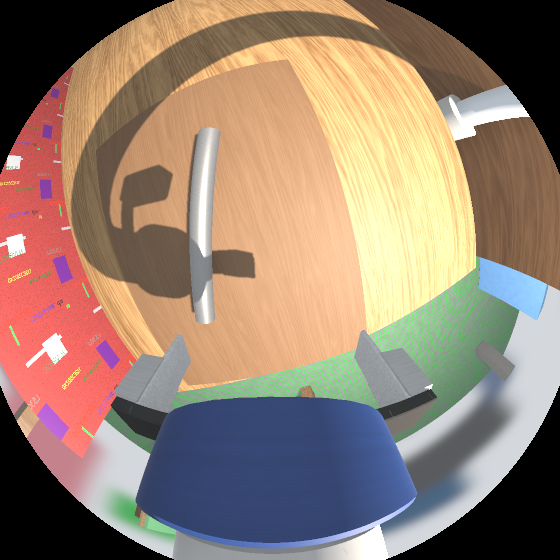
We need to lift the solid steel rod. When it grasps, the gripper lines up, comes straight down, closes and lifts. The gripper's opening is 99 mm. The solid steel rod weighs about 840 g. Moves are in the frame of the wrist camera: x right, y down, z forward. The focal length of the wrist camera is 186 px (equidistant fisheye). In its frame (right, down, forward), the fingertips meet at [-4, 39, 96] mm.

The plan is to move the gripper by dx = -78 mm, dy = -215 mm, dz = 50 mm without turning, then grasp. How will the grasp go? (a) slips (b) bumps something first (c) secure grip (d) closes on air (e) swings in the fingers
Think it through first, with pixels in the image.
Open fingertips: [168, 133] and [249, 118]
Their height above the table: 8 mm
Way in: clear.
Between the pads: nothing. They close 4 mm to the side of it.
Answer: d

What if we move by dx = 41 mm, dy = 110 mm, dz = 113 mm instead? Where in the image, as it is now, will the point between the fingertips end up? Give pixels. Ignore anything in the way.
[308, 394]

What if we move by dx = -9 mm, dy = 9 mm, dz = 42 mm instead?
[262, 341]
